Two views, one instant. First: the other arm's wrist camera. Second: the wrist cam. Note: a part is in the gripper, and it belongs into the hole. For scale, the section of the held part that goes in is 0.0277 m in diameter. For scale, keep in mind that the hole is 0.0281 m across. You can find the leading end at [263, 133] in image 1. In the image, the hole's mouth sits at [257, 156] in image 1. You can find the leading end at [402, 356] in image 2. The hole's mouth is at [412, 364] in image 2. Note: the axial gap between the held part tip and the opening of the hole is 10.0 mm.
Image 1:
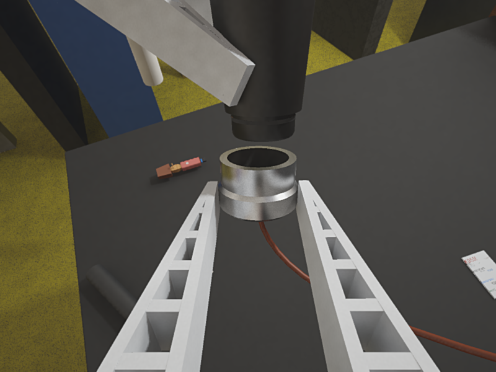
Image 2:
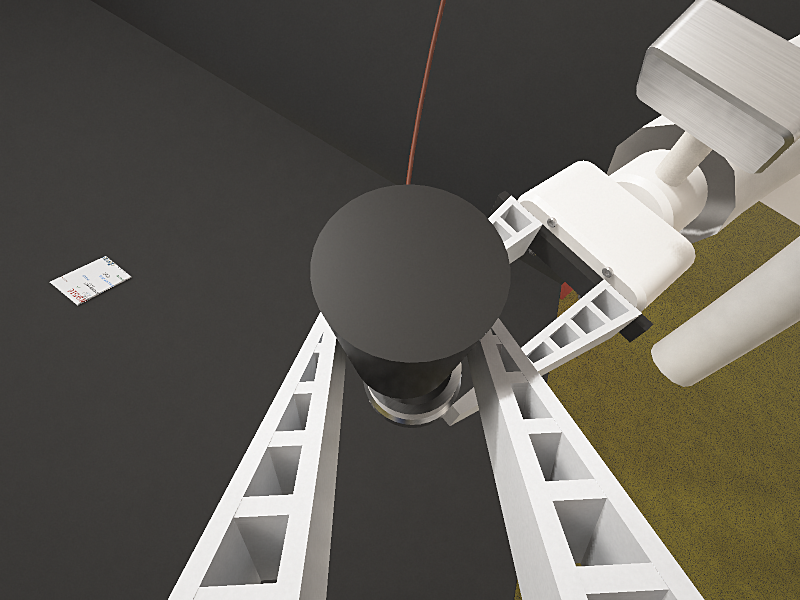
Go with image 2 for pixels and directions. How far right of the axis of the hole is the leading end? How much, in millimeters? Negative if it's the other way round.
-3.5
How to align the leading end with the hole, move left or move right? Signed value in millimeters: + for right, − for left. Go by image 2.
3.5
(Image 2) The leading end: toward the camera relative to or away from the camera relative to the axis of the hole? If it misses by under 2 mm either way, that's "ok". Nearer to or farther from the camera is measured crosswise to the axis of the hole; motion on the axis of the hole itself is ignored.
ok
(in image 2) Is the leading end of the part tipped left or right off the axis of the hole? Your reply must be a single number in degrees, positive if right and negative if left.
-2
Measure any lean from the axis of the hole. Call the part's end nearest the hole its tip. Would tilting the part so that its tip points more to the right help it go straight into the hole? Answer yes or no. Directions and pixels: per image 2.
yes
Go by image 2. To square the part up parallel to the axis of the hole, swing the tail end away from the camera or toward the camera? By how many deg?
0 degrees
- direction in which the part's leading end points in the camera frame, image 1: [0.03, 0.90, 0.43]
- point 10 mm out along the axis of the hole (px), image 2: [413, 356]
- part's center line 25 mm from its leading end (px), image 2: [404, 330]
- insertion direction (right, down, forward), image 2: [0.01, 0.40, 0.92]
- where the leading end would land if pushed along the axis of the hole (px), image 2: [402, 364]
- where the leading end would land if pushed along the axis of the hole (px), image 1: [263, 154]
